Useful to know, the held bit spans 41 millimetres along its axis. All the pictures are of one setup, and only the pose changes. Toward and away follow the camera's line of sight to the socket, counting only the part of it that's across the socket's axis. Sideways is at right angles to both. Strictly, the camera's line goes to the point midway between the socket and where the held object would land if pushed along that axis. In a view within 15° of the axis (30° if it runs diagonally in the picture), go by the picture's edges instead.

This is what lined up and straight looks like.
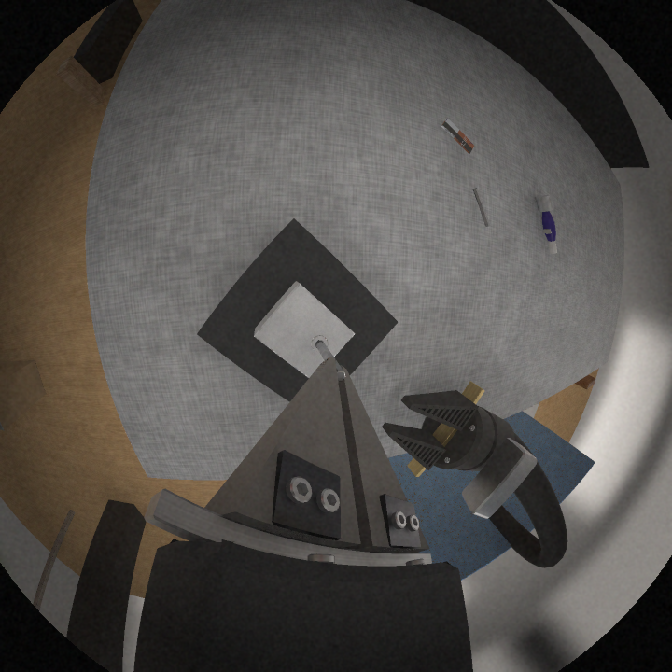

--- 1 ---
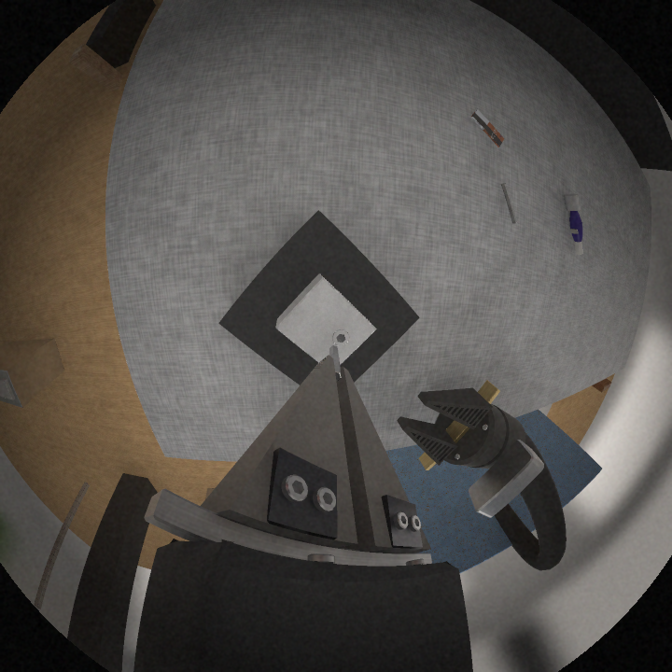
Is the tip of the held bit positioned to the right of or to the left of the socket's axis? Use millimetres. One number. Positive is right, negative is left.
-6.5

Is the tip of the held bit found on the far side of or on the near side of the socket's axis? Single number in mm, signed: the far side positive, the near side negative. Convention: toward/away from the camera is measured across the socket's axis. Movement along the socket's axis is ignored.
+2.8

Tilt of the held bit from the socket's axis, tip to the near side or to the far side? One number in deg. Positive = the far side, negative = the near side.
+11

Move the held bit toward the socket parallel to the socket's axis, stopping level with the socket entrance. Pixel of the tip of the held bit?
(332, 346)

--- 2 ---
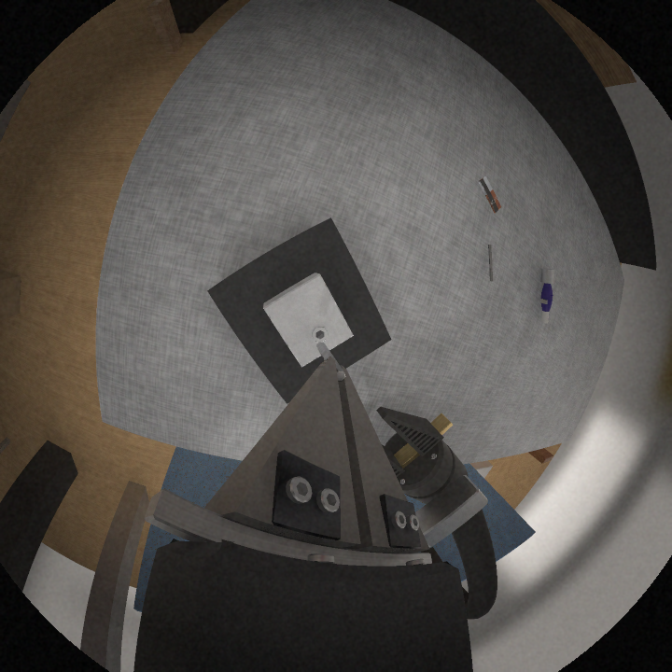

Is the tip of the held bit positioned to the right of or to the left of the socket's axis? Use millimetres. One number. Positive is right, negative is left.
-2.3

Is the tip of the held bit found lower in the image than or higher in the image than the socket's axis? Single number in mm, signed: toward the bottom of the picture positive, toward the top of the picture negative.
+2.7

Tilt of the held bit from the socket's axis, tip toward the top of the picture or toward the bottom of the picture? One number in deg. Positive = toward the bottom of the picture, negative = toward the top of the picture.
0

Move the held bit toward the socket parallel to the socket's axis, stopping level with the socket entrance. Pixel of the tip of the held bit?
(316, 339)

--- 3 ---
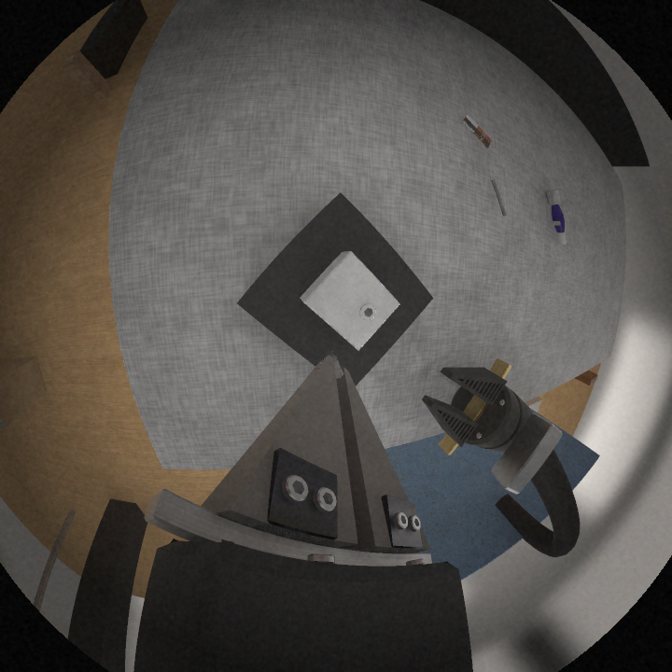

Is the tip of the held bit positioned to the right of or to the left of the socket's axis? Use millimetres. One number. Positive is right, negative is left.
-23.4

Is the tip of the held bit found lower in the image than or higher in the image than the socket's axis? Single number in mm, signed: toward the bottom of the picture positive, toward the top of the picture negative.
+23.2

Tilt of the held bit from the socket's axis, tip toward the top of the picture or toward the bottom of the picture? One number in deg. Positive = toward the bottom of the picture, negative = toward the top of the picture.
+9

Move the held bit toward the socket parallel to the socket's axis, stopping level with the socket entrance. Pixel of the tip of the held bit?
(329, 353)

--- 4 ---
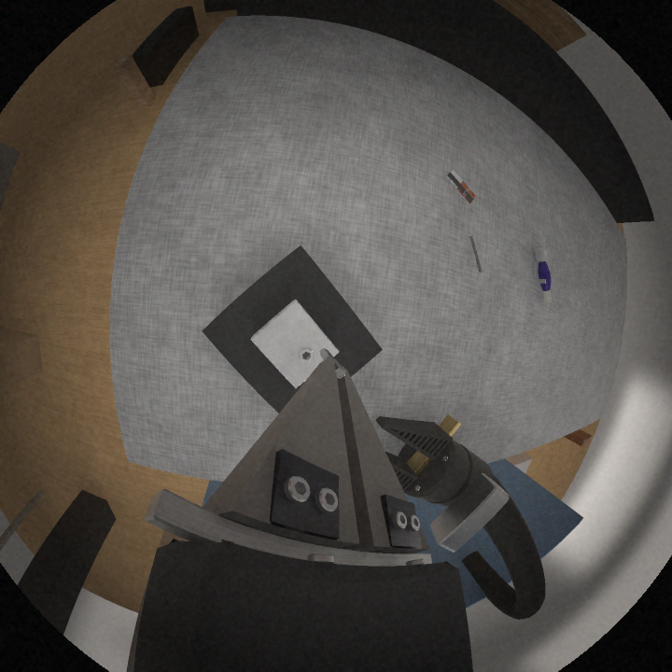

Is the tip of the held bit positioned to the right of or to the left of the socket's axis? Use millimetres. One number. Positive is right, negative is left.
+8.2

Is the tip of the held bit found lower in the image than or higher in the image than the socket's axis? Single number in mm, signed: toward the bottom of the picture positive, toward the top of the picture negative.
-6.7

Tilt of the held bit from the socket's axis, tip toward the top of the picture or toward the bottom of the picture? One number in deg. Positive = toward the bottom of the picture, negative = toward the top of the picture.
0

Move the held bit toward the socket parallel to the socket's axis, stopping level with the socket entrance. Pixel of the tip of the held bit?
(318, 345)

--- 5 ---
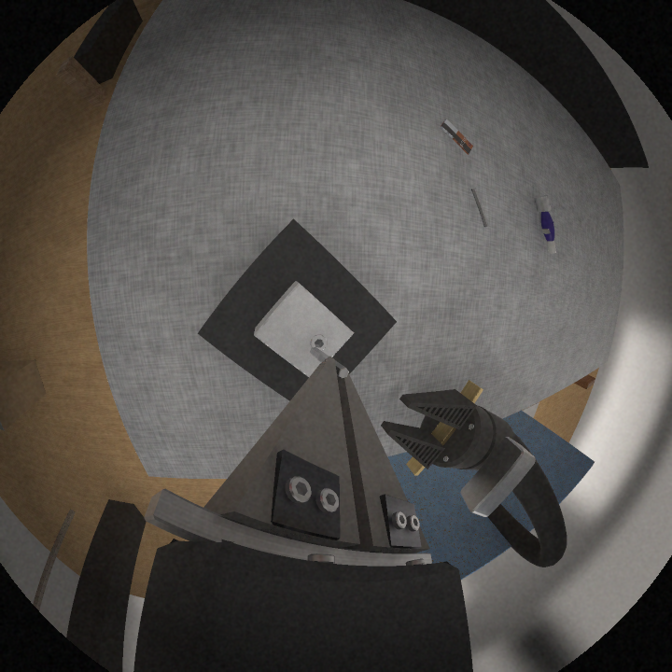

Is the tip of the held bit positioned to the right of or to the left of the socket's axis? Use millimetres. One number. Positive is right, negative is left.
-4.9

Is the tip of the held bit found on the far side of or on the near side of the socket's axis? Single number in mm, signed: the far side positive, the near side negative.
+0.5

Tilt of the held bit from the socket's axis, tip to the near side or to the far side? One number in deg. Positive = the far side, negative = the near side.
+1

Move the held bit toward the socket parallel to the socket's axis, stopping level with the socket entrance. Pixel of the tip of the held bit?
(312, 348)

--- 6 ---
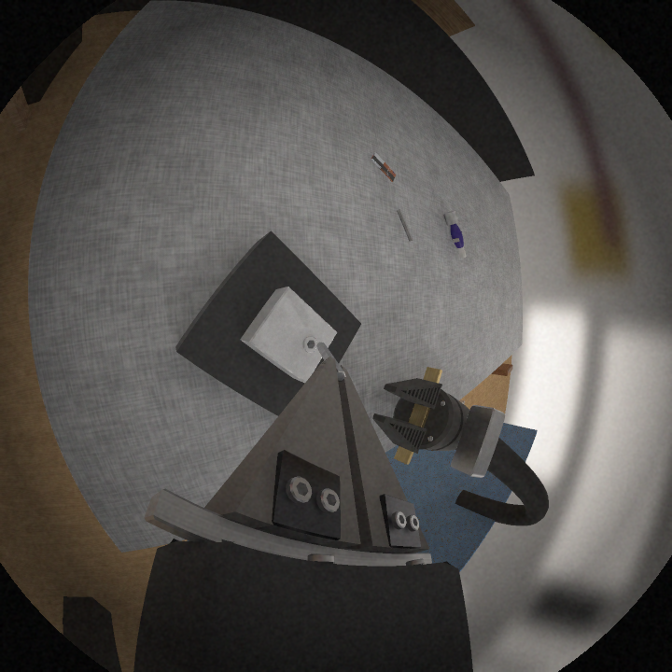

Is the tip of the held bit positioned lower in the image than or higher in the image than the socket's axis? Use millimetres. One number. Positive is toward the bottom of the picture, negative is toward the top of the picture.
-0.1

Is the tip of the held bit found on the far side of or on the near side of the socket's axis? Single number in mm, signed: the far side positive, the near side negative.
+0.2

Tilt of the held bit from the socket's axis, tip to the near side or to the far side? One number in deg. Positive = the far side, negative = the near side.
+20

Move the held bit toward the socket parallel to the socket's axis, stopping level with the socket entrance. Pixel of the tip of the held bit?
(311, 344)

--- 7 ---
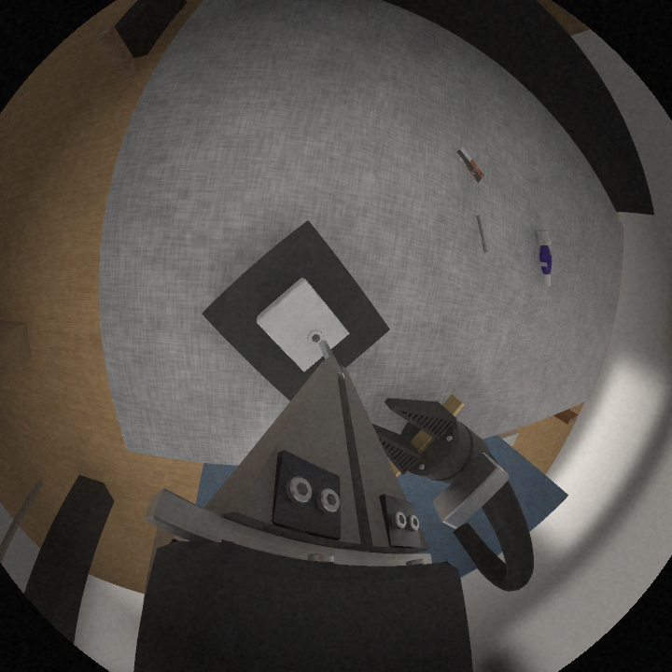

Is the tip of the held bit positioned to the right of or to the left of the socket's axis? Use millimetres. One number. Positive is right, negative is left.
+1.3

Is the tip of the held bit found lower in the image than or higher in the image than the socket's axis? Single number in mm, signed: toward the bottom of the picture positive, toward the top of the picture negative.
-1.1

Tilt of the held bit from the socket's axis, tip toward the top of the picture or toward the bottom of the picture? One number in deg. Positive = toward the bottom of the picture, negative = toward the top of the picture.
-2

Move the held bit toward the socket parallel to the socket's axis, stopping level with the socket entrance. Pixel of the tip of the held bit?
(318, 336)
